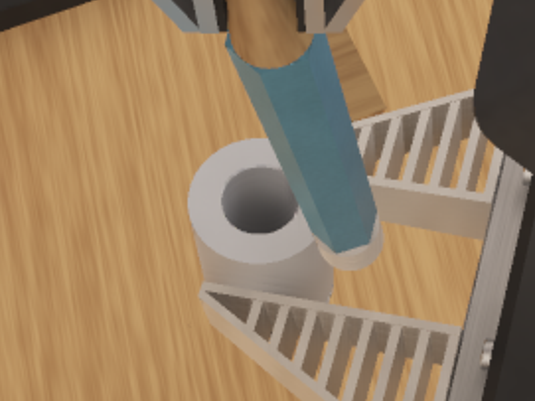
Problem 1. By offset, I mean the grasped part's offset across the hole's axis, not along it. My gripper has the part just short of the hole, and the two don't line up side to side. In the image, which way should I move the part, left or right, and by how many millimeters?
Left, 14.1 mm
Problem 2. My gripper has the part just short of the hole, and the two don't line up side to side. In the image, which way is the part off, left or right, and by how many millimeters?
Right, 14.1 mm
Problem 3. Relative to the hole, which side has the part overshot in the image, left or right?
Right
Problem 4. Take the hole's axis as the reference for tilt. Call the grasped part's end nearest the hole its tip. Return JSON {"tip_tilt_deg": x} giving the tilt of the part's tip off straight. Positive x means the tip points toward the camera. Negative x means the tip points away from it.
{"tip_tilt_deg": -9}
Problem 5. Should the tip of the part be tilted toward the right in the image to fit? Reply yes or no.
no
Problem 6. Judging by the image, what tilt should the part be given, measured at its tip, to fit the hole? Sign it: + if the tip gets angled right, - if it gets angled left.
-7°
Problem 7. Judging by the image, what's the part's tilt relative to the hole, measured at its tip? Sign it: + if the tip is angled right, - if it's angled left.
7°
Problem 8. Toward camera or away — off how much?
11.7 mm toward the camera.
